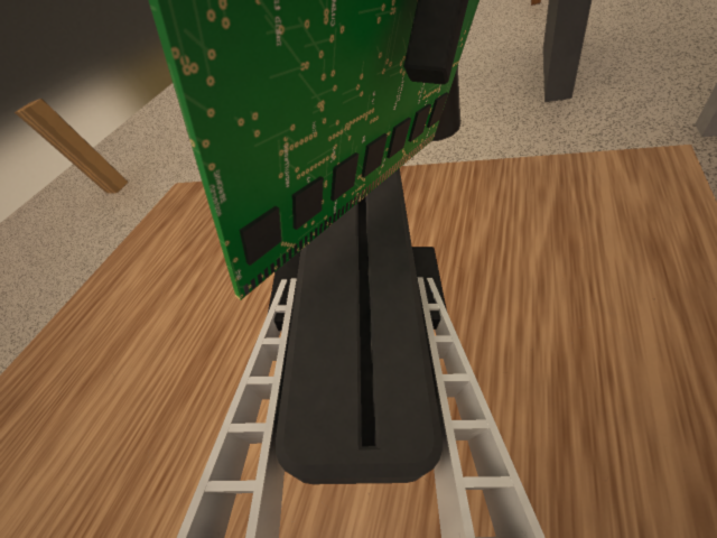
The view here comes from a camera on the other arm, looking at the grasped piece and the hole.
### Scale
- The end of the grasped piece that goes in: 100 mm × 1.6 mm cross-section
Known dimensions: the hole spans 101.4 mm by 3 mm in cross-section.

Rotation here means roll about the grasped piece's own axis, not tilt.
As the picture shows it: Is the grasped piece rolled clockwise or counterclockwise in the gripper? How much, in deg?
11° clockwise
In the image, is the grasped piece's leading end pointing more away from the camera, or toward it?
Away
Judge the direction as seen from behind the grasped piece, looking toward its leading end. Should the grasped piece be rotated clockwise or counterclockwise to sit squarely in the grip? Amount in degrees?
11° counterclockwise
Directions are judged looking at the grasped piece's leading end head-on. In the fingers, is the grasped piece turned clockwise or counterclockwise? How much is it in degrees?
11° counterclockwise
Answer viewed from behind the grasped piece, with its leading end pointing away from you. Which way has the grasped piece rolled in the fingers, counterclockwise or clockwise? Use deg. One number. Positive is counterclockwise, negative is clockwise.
-11
